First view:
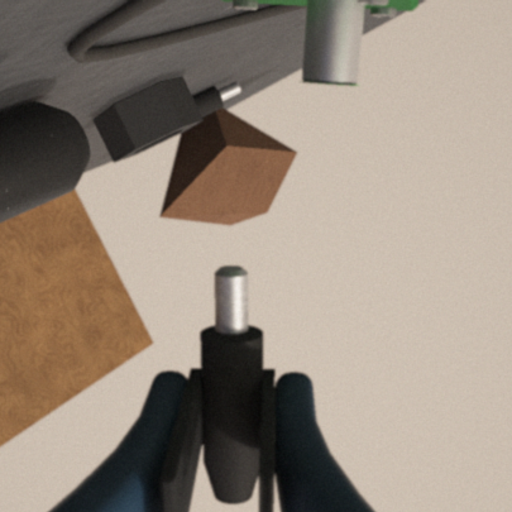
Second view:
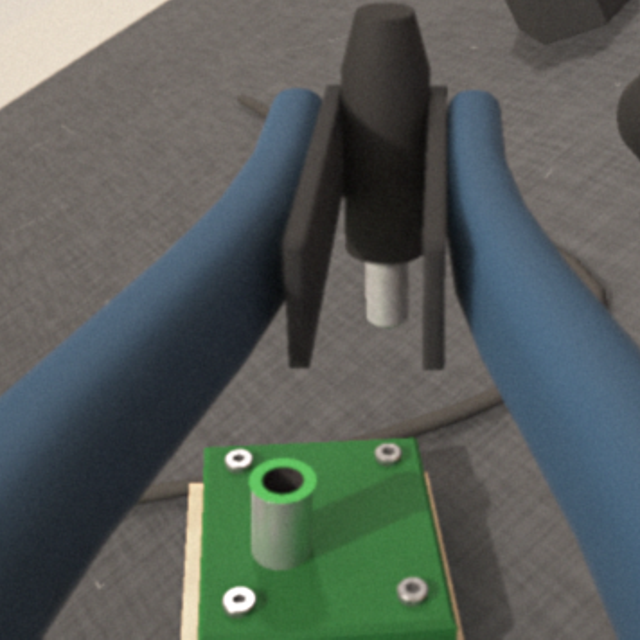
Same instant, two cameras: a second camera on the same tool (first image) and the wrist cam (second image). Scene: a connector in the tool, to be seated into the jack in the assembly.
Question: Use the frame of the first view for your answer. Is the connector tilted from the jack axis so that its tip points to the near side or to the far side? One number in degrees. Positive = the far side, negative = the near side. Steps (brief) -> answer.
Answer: Tip at [231, 268]
30 mm back along its center line: [232, 436]
If it were straight, that would be at [223, 437]
The difference has a component of 0.8 px to the far side
At about 2.42 px/mm, that's 0.8 / 2.42 = 0.3 mm
Its back end leans asin(0.3 / 30) = 1° that way, so its tip points to the near side
Answer: -1
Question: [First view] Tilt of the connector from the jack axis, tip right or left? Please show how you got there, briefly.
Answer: Tip at [231, 268]
30 mm back along its center line: [232, 436]
If it were straight, that would be at [223, 437]
The difference has a component of 9.4 px right
At about 5.74 px/mm, that's 9.4 / 5.74 = 1.6 mm
Its back end leans asin(1.6 / 30) = 3° that way, so its tip points left
Answer: left
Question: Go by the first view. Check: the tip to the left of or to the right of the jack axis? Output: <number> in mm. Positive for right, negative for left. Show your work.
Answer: Tip at [231, 268], jack at [329, 83]
Gap along the axis ≈ 28.9 mm
Pushed straight in, it lands at [239, 78]
Its miss has a component of 89.7 px left
Scale that way ≈ 6.63 px/mm
Offset = 89.7 / 6.63 = 13.5 mm
Answer: -13.5
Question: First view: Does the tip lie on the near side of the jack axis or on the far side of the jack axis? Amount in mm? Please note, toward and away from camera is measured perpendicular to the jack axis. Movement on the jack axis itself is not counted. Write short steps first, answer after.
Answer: The first view: tip at [231, 268], jack at [329, 83]
The second view: tip at [388, 320], jack at [282, 480]
Let g be the gap along the axis, d the offset away from the first view's camera, and s the offset to the right in the first view
s ≈ -13.5 mm
In the first view it looks 28.9 mm out along the axis: 1.0 g - 0.02 d = 28.9
In the second view it looks 19.3 mm out along the axis: 0.77 g + 0.63 d + 0.07 s = 19.3
Solving: g = 28.8 mm, d = -3.1 mm
Answer: near side, 3.1 mm
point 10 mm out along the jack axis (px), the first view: [323, 151]
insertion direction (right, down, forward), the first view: [0.06, -0.93, -0.35]
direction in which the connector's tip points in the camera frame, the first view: [0.00, -0.93, -0.36]
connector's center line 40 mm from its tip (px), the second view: [385, 23]
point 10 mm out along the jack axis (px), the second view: [283, 421]
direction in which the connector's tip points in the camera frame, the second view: [0.00, 0.93, 0.36]
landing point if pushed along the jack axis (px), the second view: [378, 500]
